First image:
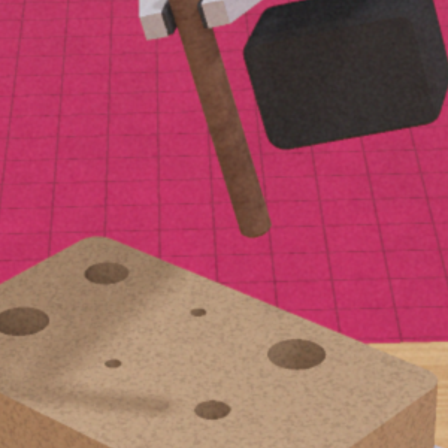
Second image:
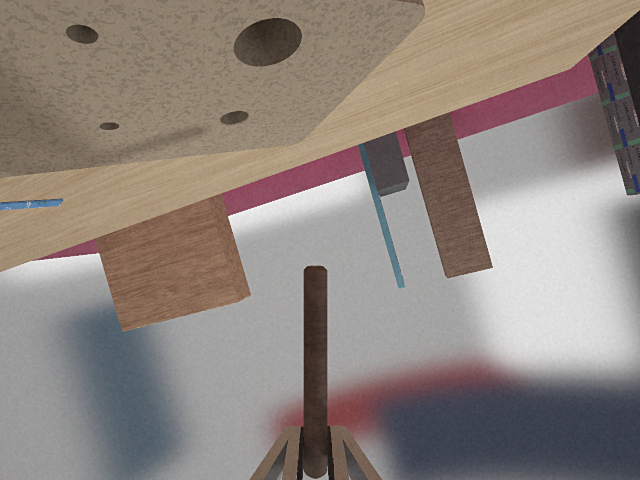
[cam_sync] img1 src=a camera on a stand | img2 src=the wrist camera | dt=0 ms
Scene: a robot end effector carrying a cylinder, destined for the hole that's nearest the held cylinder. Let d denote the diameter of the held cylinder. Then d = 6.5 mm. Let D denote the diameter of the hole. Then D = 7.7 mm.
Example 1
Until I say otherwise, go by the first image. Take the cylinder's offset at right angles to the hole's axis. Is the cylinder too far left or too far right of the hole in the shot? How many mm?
Right, 10 mm

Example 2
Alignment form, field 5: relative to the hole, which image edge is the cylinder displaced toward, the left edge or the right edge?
Right edge

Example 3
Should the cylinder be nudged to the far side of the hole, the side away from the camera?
Yes

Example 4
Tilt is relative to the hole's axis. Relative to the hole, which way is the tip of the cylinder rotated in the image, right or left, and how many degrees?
Right, 15 degrees

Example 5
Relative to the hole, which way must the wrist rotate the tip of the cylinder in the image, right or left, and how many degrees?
Left, 15 degrees

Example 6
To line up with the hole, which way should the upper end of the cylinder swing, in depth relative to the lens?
Toward the lens

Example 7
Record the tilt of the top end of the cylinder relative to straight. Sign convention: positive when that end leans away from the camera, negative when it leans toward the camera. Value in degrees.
4°
